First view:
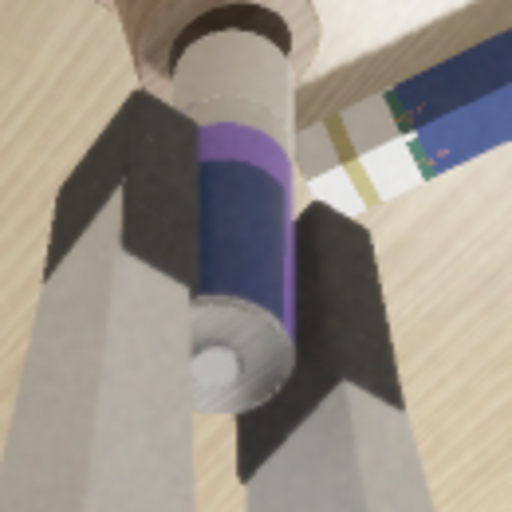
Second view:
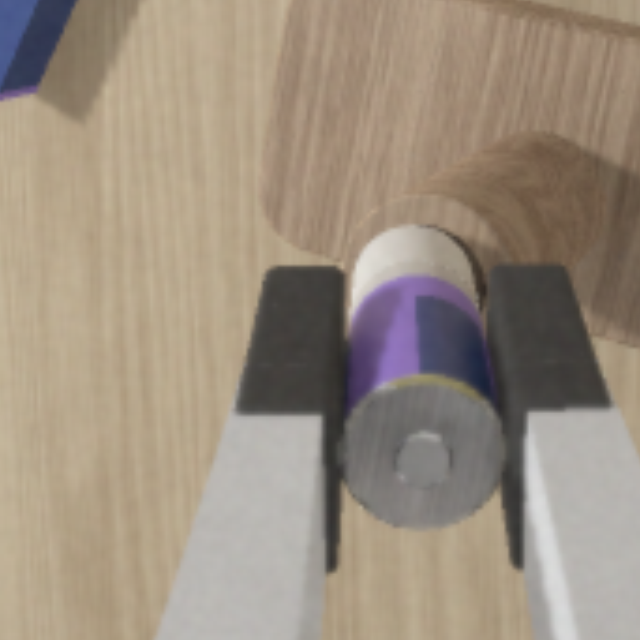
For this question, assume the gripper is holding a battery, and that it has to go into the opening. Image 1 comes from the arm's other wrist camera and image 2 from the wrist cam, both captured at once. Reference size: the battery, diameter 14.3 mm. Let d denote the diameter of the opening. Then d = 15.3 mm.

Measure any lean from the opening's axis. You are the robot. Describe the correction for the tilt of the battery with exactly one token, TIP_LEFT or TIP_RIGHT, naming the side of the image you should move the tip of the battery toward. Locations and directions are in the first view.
TIP_LEFT

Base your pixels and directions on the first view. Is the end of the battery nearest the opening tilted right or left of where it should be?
right

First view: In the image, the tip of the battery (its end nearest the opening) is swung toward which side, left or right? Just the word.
right

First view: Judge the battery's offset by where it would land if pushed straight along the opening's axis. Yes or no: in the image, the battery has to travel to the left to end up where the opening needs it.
No

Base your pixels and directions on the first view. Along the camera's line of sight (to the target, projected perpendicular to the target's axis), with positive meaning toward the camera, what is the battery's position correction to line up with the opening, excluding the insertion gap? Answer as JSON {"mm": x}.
{"mm": 1}

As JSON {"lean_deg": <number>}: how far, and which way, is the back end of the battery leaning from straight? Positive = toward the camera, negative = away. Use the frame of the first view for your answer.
{"lean_deg": 17.7}

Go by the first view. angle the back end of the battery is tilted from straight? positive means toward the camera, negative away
+17.7°
